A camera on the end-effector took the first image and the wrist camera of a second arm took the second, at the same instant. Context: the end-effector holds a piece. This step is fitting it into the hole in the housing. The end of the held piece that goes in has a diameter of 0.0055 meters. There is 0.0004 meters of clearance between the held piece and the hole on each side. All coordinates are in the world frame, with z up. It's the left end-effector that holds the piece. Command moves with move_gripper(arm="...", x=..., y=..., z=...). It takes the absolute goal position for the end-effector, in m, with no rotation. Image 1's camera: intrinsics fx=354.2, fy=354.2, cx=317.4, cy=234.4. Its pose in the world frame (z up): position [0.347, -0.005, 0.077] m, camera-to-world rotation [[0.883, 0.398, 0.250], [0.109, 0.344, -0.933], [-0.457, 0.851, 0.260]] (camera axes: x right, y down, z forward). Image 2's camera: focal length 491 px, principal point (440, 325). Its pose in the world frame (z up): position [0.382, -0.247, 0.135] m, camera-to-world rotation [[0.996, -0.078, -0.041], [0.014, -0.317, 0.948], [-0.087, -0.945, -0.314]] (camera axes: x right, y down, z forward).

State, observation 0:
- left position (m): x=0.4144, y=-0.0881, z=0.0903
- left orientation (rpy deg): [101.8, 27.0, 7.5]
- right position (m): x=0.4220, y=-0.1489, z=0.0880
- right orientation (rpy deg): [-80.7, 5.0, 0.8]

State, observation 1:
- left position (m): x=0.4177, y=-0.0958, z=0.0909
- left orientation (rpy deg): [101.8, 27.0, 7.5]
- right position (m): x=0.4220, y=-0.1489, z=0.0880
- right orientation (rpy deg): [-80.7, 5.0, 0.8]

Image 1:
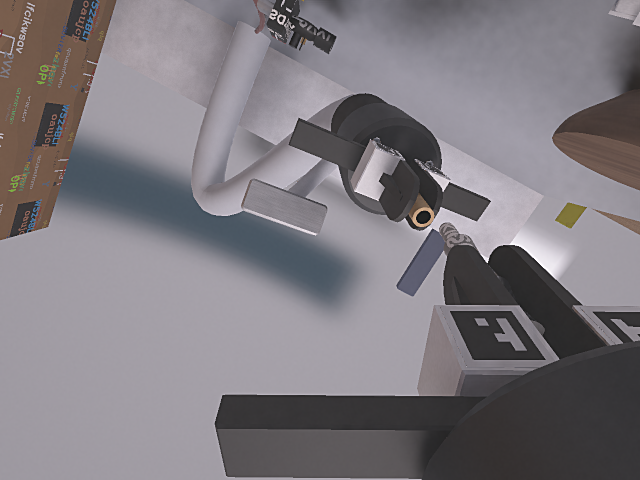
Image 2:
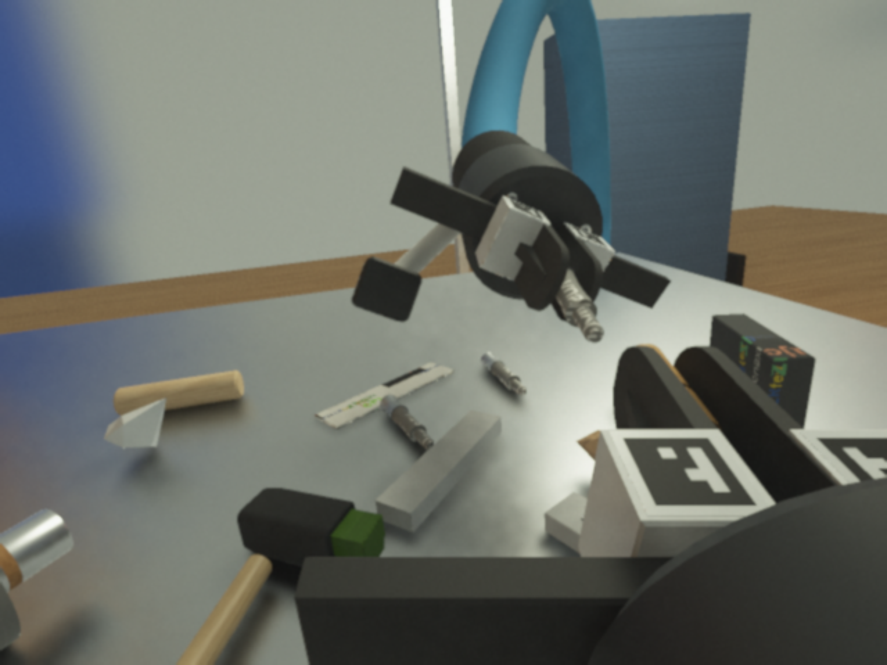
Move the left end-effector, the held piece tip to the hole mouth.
move_gripper(arm="left", x=0.4211, y=-0.1197, z=0.0934)
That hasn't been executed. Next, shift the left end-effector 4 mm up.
move_gripper(arm="left", x=0.4177, y=-0.0958, z=0.0949)
